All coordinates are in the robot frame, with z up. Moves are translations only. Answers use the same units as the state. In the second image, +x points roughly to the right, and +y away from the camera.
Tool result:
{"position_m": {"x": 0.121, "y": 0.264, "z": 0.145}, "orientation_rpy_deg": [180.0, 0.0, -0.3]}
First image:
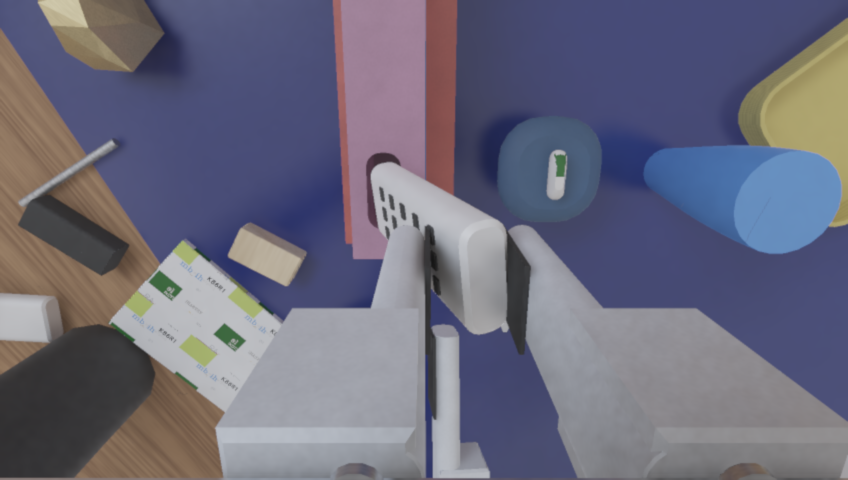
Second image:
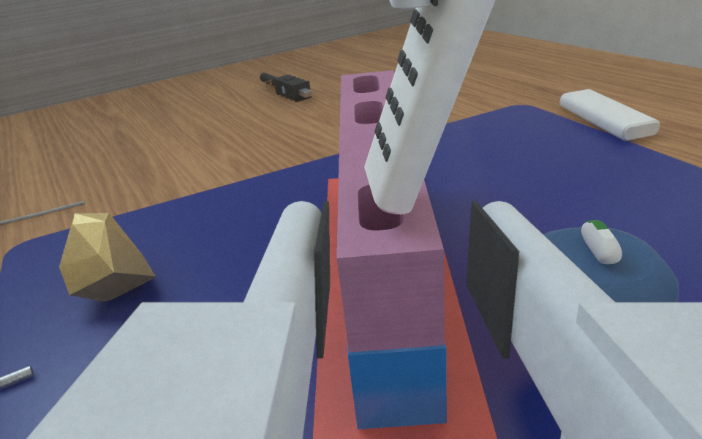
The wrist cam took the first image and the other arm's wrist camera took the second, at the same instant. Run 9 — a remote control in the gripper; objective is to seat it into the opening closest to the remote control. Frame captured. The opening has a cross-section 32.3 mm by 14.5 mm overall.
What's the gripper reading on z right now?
0.145

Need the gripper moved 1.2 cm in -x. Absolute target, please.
{"x": 0.109, "y": 0.264, "z": 0.145}

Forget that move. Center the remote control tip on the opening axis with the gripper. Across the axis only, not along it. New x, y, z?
{"x": 0.119, "y": 0.266, "z": 0.145}
